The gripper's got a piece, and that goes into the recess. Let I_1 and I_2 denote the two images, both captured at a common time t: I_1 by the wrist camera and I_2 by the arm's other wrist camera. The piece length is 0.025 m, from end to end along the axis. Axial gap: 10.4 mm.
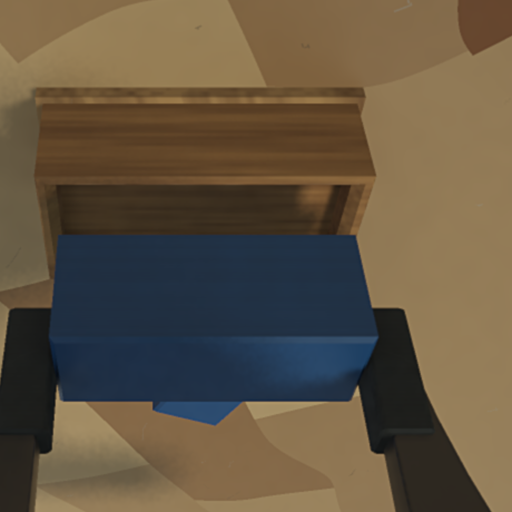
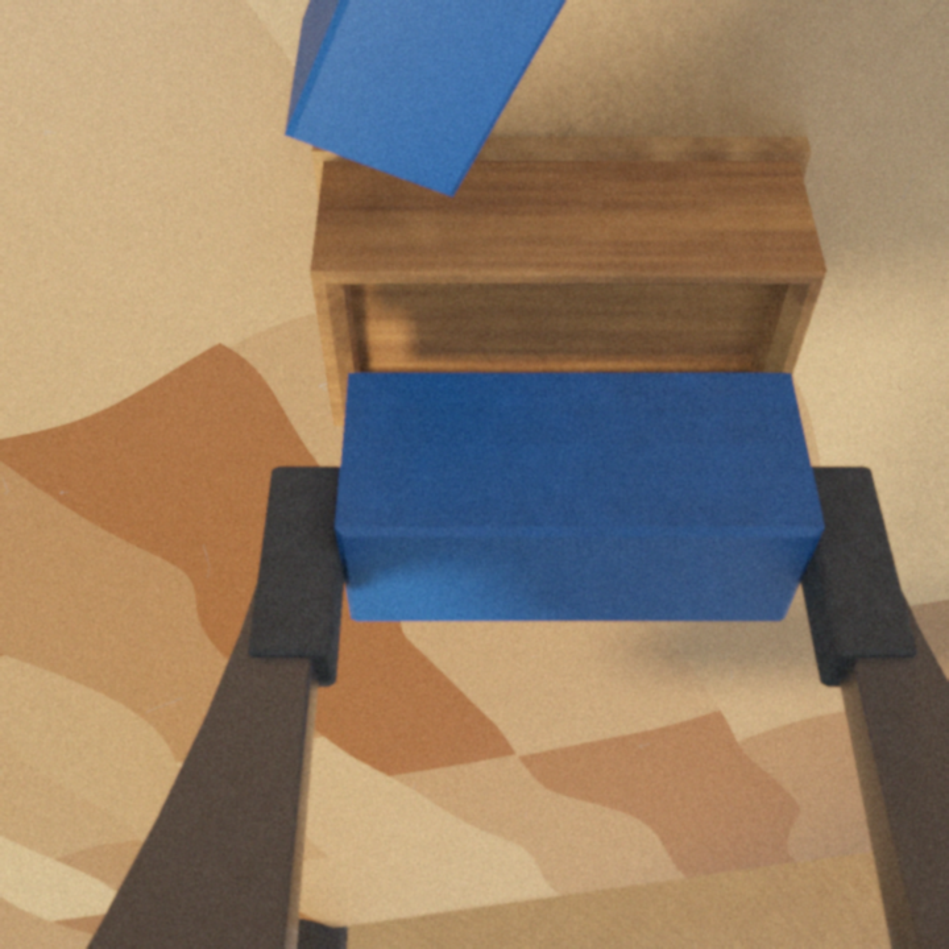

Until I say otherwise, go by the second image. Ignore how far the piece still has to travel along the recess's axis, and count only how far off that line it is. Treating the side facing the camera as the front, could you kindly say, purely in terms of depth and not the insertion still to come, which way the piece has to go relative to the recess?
Toward the front
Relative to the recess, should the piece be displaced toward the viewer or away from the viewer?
Toward the viewer
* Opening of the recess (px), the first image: [200, 233]
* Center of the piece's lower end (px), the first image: [203, 267]
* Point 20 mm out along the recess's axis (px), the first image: [205, 310]
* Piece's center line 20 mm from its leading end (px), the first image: [208, 351]
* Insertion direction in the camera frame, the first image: [0.00, -0.80, 0.60]
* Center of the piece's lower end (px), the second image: [564, 421]
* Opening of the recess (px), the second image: [561, 356]
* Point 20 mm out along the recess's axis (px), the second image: [568, 473]
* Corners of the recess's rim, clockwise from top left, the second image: [342, 294], [791, 294], [756, 411], [356, 411]
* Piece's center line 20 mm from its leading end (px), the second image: [571, 547]
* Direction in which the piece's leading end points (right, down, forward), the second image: [0.00, -0.80, 0.60]
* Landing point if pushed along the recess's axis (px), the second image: [560, 362]
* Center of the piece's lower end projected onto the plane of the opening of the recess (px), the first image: [200, 229]
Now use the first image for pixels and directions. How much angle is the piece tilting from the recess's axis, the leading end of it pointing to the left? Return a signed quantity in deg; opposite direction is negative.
0.0
